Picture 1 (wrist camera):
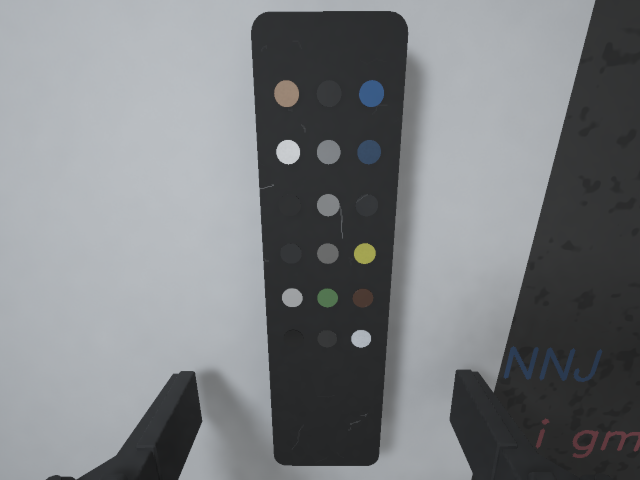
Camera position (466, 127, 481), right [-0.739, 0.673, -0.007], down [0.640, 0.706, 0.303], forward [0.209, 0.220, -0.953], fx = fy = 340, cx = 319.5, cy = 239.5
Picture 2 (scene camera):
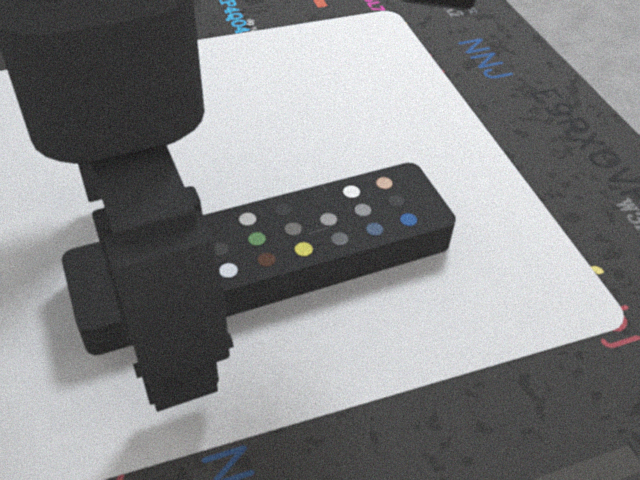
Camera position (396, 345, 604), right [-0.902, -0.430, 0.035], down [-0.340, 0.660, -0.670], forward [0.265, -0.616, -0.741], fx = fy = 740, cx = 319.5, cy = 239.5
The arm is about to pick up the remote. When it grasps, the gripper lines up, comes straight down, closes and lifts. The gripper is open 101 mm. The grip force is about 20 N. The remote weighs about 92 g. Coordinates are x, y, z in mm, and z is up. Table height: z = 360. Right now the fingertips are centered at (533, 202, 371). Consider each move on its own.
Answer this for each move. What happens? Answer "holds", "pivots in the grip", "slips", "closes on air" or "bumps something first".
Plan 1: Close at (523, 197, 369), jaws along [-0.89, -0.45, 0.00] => bumps something first
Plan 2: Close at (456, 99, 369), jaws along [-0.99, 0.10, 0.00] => slips
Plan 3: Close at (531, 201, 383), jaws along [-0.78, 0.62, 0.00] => closes on air
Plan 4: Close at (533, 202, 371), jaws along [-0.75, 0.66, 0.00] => holds
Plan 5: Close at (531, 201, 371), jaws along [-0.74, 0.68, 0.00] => holds
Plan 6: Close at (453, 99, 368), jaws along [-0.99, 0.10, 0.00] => slips
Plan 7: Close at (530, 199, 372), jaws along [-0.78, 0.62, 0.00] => holds
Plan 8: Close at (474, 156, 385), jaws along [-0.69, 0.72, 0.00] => closes on air
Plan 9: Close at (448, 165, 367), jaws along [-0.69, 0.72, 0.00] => bumps something first
